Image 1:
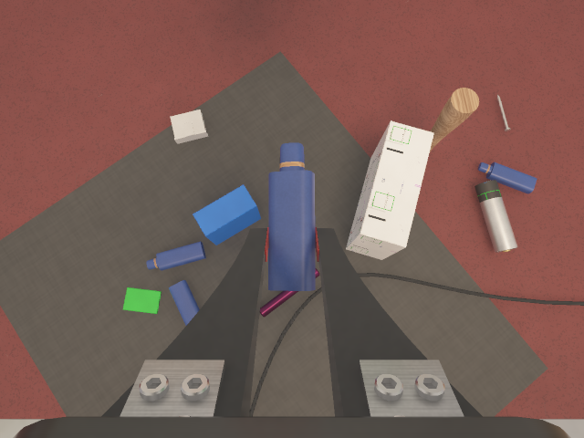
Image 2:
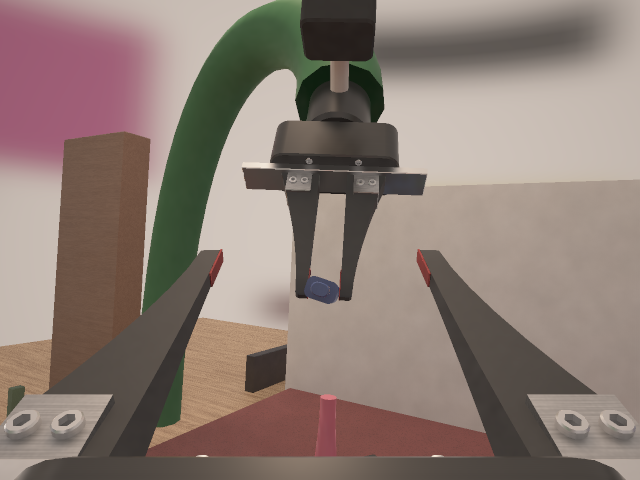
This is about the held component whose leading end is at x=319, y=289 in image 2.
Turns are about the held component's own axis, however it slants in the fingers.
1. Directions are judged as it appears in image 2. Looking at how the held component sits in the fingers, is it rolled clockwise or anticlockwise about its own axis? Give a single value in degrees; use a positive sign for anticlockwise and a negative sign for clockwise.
-15
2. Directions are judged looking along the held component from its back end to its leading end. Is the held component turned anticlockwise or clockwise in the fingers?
Anticlockwise
